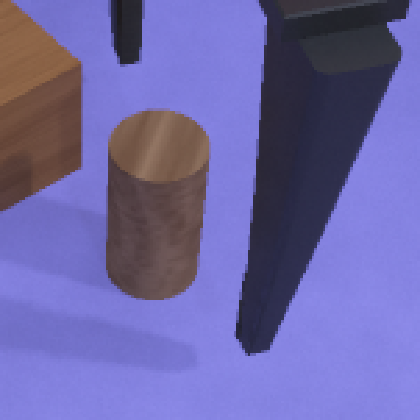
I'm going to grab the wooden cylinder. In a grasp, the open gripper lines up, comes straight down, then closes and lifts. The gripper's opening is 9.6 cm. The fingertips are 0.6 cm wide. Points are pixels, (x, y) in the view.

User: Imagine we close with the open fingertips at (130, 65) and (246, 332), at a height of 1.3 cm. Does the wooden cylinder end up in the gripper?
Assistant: No.
